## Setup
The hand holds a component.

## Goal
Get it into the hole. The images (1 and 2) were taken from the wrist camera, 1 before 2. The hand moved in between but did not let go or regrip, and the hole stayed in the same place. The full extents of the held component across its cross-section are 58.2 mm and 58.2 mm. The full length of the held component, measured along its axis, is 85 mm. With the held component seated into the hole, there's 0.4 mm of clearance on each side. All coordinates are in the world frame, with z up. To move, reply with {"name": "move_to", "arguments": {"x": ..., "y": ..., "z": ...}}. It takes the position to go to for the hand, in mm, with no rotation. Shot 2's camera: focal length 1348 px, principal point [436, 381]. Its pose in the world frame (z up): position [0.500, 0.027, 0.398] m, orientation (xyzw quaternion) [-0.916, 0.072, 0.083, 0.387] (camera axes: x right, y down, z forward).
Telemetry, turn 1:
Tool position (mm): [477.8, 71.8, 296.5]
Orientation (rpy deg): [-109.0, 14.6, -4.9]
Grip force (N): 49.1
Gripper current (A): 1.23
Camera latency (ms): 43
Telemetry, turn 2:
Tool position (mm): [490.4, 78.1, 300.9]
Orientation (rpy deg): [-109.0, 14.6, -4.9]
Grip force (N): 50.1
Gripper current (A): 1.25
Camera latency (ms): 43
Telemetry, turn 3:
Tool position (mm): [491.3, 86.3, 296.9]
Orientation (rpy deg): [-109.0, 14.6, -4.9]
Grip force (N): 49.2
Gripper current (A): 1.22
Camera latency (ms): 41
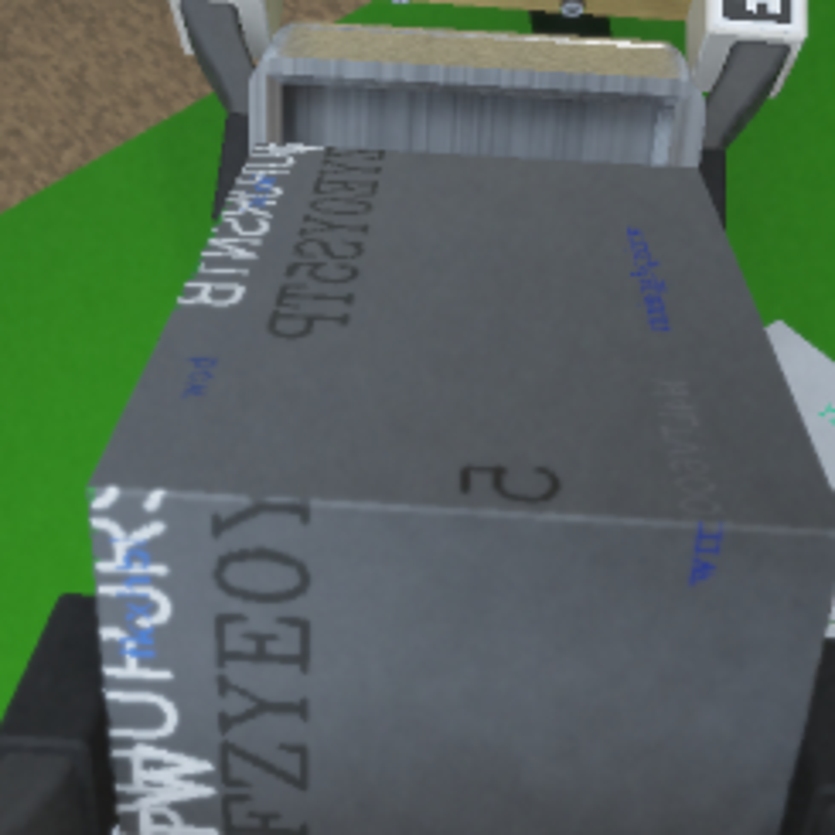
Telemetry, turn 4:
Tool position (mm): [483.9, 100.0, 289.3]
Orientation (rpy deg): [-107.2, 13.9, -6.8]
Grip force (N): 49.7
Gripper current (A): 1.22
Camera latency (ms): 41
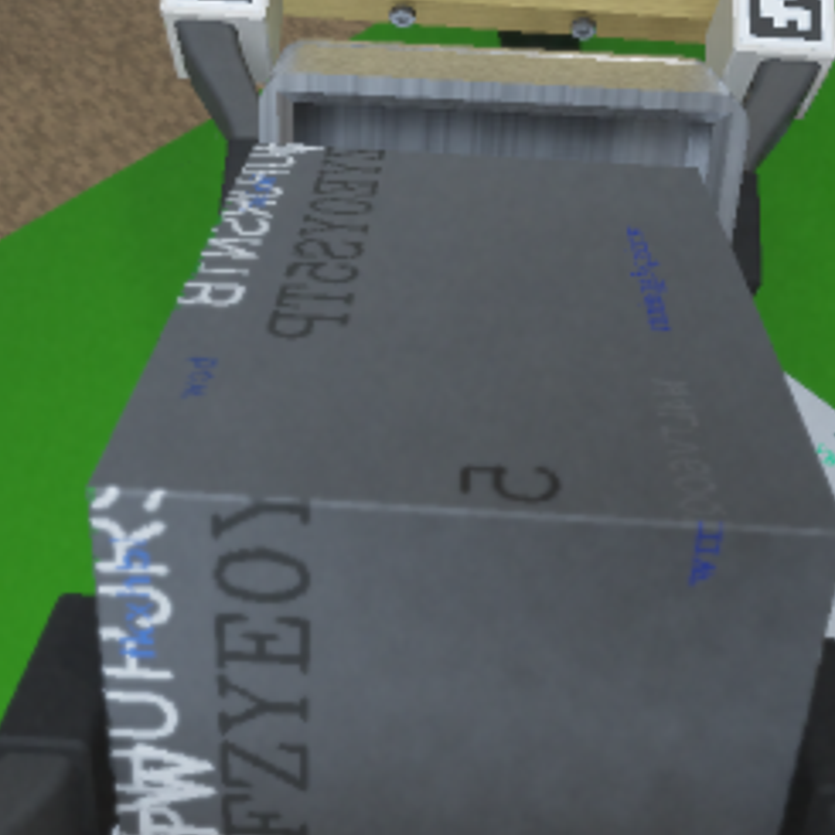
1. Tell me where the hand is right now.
[483.9, 100.0, 289.3]
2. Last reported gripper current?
1.22 A
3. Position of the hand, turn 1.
[477.8, 71.8, 296.5]
